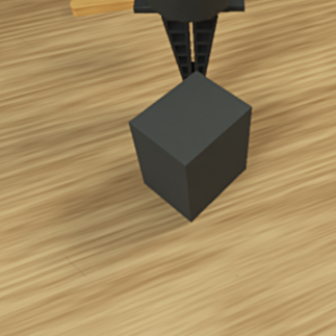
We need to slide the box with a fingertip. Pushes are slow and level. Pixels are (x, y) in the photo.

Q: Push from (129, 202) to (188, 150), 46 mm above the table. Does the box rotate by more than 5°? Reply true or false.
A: false
